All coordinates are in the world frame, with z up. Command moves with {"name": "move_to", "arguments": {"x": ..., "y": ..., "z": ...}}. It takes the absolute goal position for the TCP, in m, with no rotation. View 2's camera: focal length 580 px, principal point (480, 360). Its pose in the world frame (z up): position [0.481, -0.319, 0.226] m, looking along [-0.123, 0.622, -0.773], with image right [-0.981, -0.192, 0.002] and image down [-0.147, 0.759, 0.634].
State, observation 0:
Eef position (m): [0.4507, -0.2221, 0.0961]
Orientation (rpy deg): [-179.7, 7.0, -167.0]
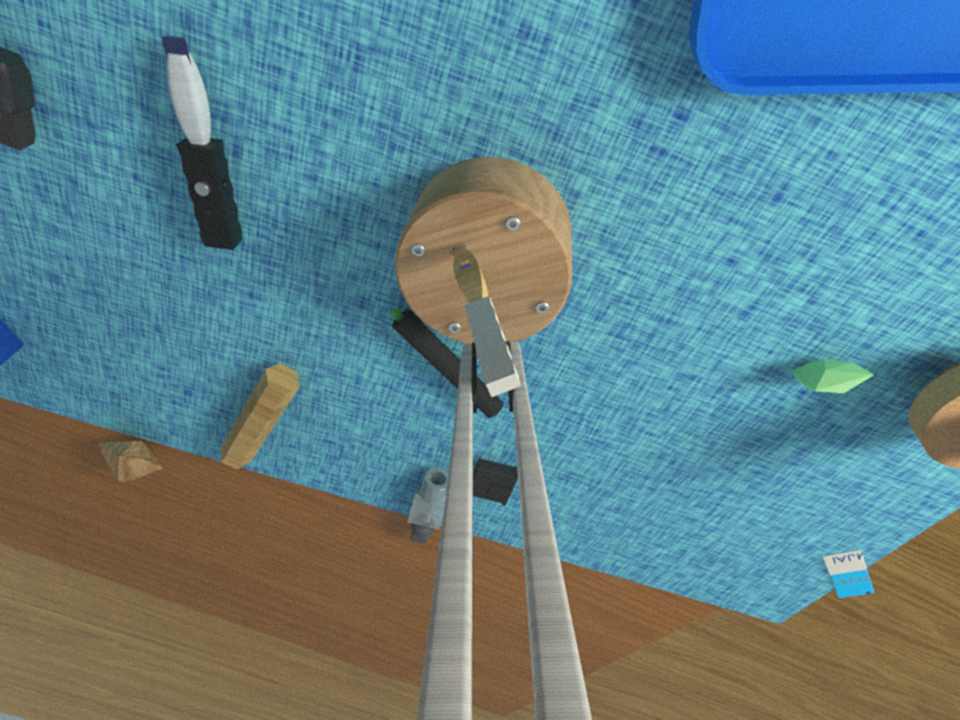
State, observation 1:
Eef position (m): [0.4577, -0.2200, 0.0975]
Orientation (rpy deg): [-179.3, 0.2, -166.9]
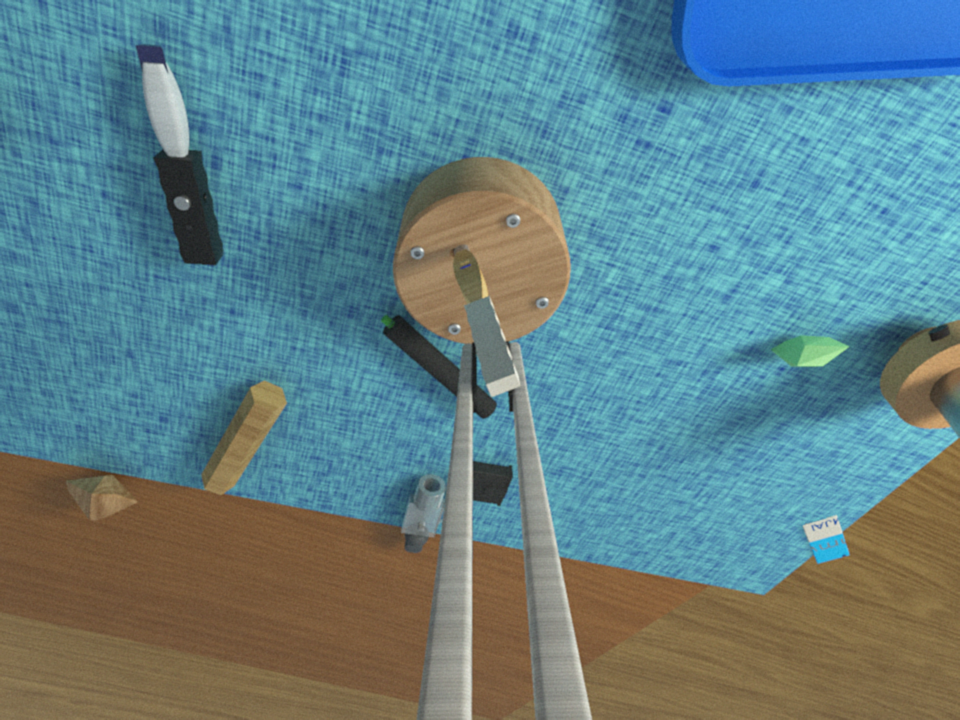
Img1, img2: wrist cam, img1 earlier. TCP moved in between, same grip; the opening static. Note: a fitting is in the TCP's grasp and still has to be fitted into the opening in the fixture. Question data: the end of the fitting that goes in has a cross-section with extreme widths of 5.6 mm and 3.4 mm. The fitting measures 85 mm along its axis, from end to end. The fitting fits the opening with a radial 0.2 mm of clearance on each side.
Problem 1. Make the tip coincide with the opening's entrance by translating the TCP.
{"name": "move_to", "arguments": {"x": 0.4588, "y": -0.2181, "z": 0.0969}}
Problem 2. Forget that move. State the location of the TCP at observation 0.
[0.4507, -0.2221, 0.0961]
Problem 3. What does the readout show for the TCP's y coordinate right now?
-0.2200 m
